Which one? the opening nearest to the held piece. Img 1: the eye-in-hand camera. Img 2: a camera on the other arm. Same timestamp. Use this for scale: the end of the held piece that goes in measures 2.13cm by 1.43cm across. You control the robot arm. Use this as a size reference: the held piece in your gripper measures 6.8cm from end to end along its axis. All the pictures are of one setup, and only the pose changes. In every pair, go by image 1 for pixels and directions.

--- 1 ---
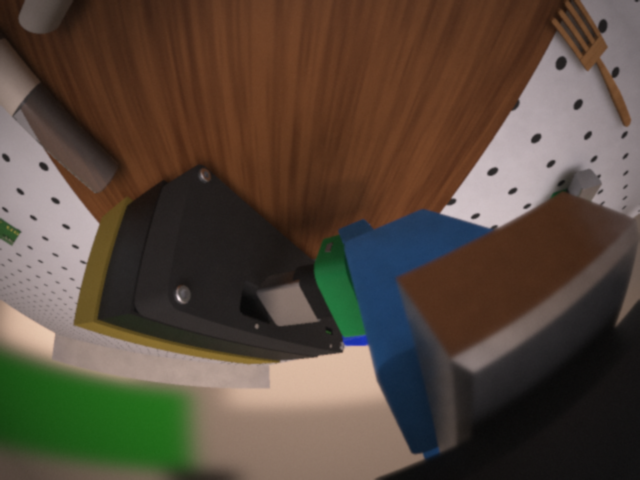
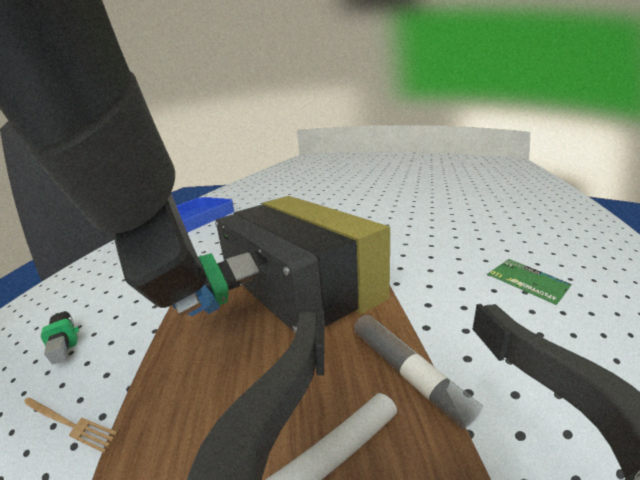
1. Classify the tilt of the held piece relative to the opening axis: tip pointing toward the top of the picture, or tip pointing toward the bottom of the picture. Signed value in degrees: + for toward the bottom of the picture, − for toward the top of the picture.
-2
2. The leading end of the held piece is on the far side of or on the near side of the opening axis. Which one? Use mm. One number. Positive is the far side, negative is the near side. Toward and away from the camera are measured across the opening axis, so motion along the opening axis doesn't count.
0
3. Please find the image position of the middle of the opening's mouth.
[256, 302]
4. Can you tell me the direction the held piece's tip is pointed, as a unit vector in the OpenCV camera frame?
[-0.91, 0.23, 0.34]

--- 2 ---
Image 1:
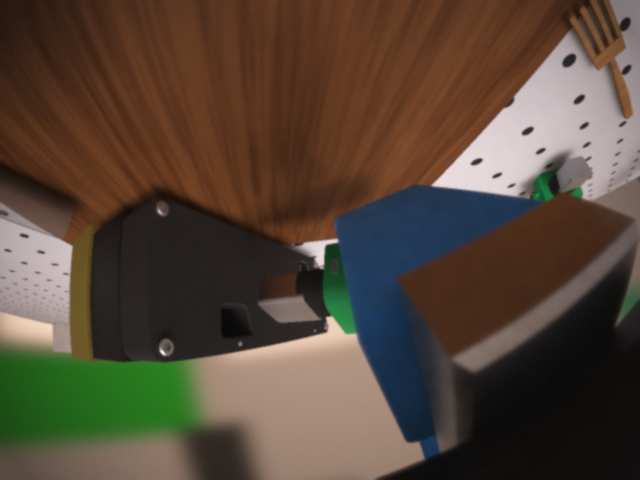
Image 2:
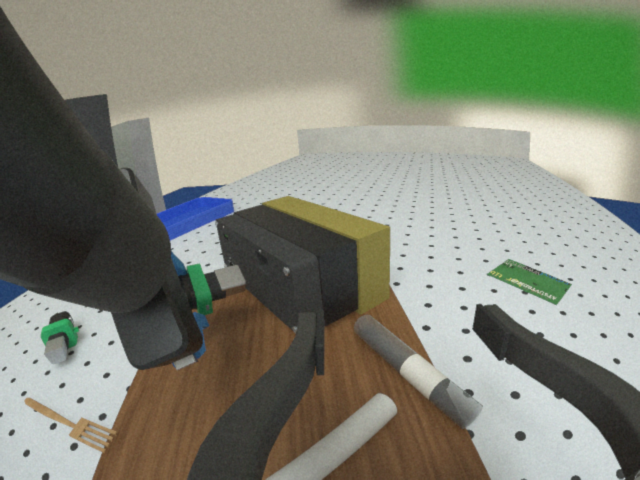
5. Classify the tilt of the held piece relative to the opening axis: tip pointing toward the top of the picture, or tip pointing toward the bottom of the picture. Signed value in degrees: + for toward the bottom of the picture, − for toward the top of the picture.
-5
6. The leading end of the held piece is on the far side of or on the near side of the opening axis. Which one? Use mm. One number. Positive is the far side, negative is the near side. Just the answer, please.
0
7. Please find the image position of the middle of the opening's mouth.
[236, 320]
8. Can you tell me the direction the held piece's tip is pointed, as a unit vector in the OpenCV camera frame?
[-0.95, 0.17, 0.27]

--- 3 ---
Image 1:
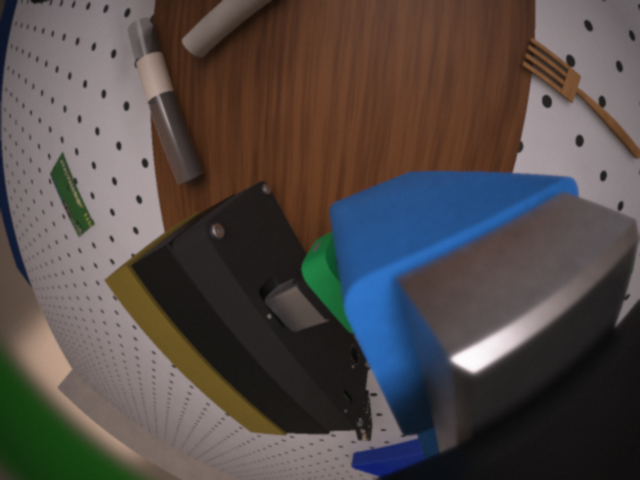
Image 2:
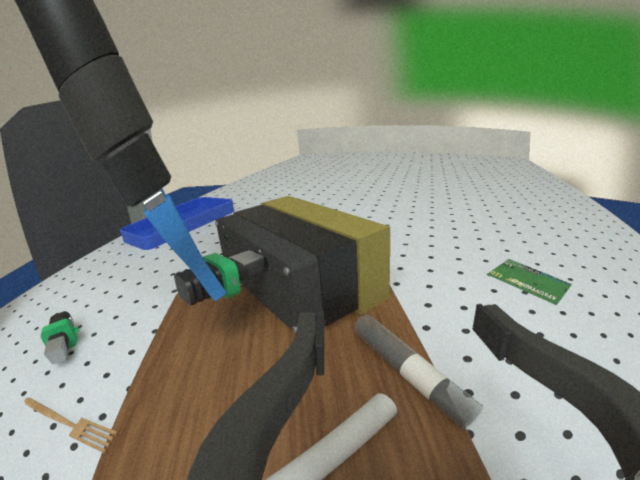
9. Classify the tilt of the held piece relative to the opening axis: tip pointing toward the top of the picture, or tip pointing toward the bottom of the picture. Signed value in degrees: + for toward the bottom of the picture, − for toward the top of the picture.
6
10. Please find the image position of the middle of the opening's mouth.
[277, 300]
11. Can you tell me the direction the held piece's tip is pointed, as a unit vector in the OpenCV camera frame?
[-0.76, 0.42, 0.49]

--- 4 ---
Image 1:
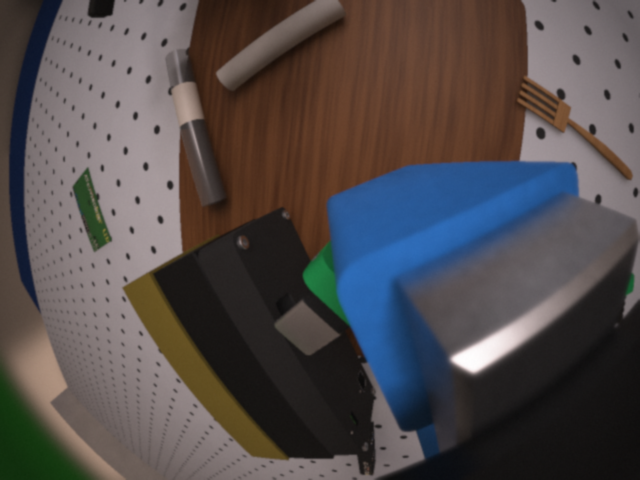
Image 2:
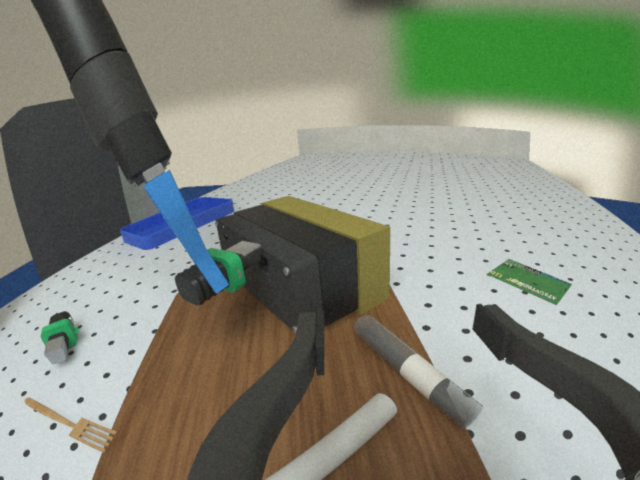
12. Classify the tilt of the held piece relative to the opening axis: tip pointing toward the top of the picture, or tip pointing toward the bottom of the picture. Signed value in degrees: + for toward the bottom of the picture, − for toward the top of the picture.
20
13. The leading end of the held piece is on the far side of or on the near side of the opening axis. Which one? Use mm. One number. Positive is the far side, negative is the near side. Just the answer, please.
-9
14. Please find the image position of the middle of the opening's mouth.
[292, 314]
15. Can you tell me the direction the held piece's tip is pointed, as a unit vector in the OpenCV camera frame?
[-0.66, 0.65, 0.38]

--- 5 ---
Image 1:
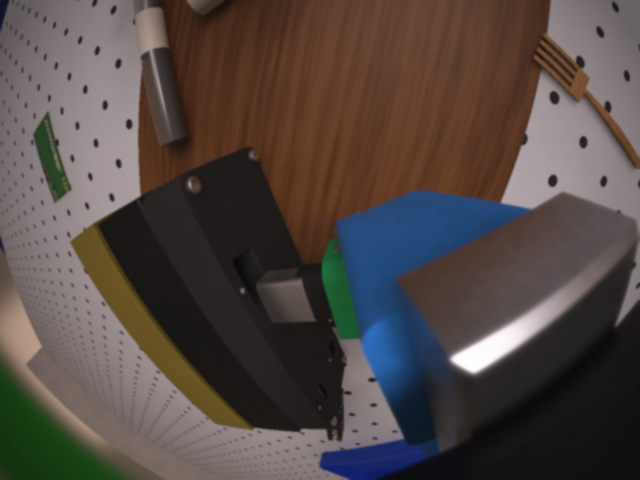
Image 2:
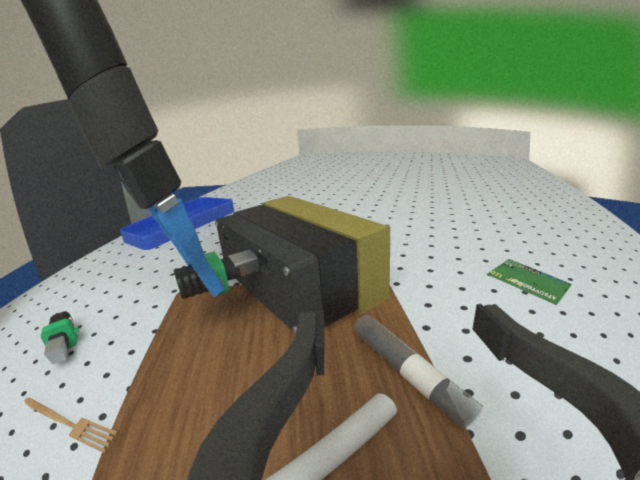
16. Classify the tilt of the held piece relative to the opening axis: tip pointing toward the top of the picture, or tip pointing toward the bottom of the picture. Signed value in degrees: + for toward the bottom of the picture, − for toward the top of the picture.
-5
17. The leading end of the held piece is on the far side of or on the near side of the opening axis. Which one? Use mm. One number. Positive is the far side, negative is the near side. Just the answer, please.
7
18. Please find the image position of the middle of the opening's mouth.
[253, 274]
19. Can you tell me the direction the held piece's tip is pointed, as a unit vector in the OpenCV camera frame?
[-0.95, 0.14, 0.27]
